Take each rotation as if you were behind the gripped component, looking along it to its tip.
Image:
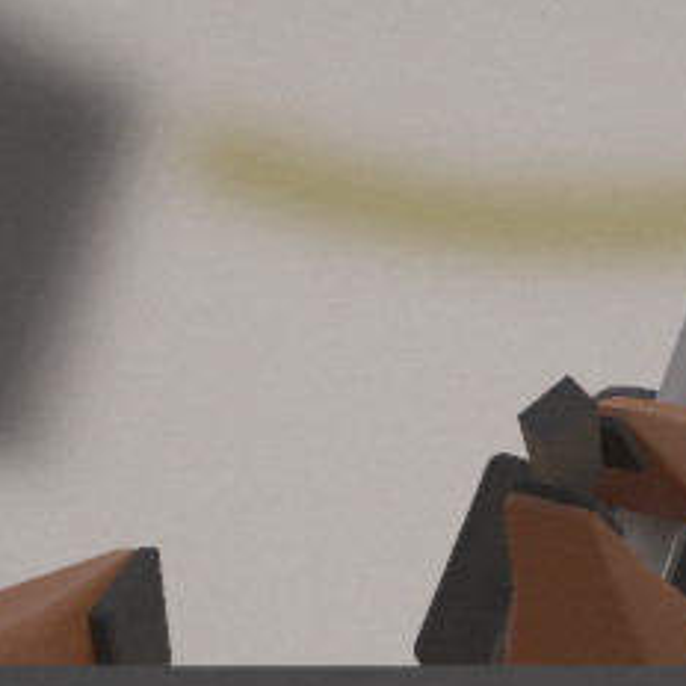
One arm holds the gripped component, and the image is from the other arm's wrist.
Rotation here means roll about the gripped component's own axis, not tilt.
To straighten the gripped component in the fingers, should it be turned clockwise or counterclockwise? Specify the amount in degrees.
Clockwise, 30.1°

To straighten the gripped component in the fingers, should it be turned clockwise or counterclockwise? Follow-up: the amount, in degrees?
Clockwise, 30.1°
